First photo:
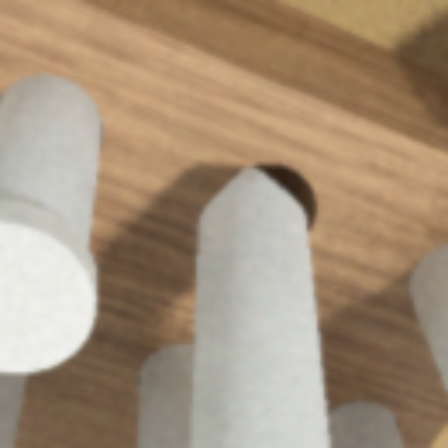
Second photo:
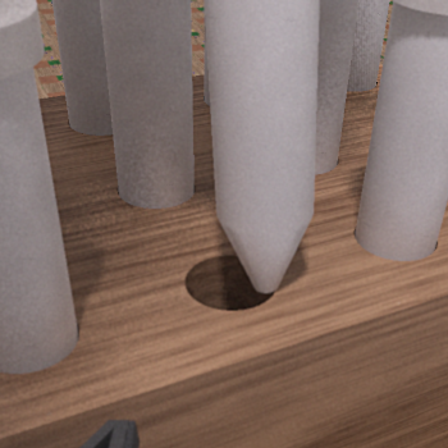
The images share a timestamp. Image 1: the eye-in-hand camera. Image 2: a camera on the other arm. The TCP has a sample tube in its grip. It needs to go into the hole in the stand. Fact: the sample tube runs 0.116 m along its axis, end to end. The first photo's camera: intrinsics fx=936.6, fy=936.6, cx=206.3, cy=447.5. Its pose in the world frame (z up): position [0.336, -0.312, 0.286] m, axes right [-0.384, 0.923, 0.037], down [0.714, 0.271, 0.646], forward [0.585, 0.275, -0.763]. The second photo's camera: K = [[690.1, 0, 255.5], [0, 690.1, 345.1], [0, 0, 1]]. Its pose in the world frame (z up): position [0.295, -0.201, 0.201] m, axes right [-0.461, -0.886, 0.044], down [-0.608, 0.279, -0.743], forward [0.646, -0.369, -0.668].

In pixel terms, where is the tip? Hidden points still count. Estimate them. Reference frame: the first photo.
[250, 178]
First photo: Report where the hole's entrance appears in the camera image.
[266, 211]
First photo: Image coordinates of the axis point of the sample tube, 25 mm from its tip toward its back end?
[253, 251]
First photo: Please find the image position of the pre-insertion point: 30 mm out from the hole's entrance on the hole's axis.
[279, 285]
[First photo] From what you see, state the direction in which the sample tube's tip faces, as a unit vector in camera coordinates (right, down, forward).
[0.01, -0.74, 0.67]
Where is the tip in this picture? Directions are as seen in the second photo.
[266, 287]
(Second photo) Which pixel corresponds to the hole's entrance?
[231, 281]
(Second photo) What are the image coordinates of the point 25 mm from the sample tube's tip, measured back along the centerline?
[264, 183]
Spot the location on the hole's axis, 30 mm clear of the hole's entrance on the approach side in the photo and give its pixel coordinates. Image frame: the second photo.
[234, 163]
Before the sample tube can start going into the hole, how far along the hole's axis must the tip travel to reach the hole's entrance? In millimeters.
1 mm
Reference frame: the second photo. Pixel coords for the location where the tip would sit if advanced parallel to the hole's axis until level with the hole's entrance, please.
[266, 288]
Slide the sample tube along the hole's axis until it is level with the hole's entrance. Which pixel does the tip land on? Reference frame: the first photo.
[250, 177]
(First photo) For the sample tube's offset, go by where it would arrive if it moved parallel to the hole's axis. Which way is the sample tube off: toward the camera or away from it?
Toward the camera, 8 mm.
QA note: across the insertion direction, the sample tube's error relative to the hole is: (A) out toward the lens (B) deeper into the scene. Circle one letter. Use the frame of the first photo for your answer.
A
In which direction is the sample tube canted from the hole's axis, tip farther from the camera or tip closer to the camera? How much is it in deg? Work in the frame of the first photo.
6.6 deg closer
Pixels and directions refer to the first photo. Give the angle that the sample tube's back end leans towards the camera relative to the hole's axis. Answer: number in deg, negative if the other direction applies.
-6.6
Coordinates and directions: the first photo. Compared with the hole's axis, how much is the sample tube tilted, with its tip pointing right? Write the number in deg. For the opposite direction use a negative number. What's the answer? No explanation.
4.3
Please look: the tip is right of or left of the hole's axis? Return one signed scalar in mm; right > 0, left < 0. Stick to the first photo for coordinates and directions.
-2
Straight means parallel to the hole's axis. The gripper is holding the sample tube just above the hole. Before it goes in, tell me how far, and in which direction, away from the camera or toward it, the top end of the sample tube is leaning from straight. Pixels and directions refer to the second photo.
6.9 degrees, away from the camera
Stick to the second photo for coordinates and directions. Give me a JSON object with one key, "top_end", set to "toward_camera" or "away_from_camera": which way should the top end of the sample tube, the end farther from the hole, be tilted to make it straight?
{"top_end": "toward_camera"}
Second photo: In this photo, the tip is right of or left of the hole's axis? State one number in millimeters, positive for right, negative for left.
8
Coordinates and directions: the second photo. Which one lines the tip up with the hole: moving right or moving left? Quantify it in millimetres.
8 mm left
